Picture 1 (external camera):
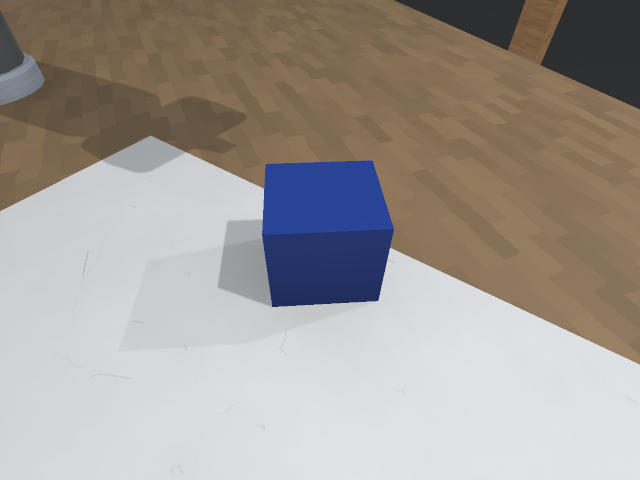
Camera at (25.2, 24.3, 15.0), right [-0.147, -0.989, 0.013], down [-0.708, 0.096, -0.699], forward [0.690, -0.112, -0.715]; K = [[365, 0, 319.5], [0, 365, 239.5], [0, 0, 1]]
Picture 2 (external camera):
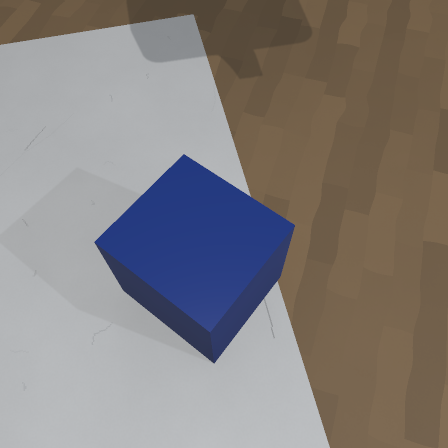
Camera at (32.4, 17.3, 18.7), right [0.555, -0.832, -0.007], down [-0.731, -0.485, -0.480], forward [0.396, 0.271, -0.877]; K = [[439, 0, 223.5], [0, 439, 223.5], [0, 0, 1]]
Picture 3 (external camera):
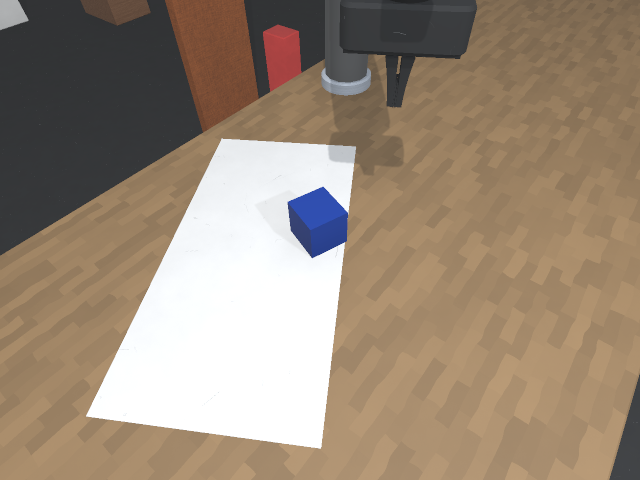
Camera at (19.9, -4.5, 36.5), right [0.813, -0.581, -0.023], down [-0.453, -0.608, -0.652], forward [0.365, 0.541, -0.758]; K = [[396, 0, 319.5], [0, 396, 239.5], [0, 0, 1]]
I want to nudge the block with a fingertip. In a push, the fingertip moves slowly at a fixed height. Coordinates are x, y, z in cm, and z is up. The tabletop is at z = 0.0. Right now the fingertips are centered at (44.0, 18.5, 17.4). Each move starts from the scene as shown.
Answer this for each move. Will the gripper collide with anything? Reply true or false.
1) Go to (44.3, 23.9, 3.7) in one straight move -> false
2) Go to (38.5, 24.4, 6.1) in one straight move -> false
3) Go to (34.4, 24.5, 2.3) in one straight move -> true
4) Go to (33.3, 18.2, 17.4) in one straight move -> false
